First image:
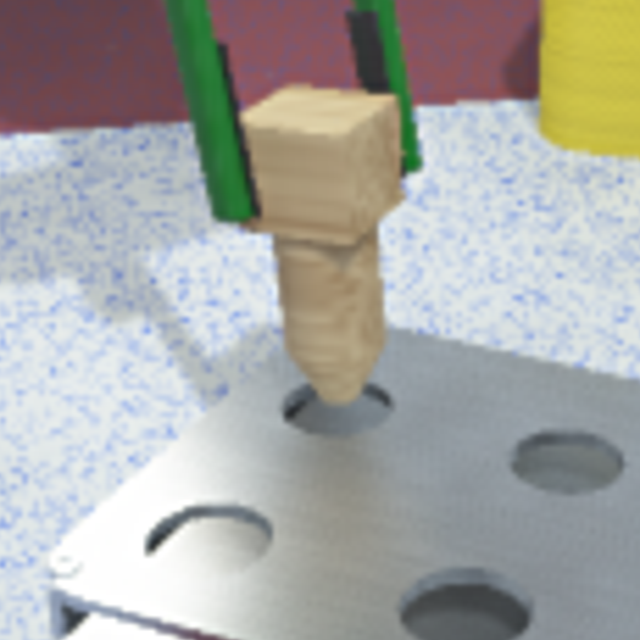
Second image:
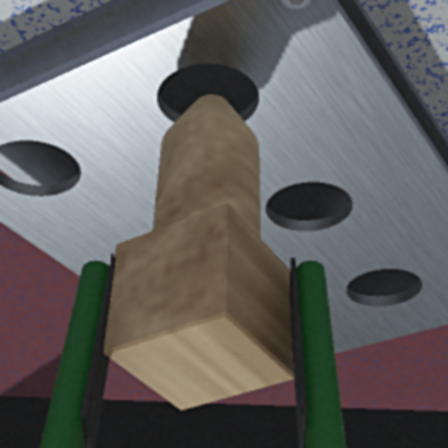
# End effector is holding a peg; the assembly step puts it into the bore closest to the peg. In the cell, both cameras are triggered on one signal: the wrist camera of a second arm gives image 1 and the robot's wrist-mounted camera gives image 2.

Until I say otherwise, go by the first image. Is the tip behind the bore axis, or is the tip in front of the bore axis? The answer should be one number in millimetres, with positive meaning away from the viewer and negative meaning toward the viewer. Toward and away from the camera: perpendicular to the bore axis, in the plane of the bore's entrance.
0.5
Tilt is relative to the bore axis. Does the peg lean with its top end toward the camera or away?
away
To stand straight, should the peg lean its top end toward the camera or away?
toward
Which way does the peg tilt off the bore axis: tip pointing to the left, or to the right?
Right
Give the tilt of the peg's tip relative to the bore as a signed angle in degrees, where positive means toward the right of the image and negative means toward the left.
+3.1°
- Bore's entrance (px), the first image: (337, 406)
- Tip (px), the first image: (340, 395)
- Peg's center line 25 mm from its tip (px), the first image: (331, 291)
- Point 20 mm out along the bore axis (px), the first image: (334, 326)
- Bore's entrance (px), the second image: (208, 99)
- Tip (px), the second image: (211, 106)
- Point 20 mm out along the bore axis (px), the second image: (207, 166)
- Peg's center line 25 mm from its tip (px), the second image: (208, 189)
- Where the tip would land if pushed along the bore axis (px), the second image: (211, 98)
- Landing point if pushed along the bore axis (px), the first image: (341, 405)
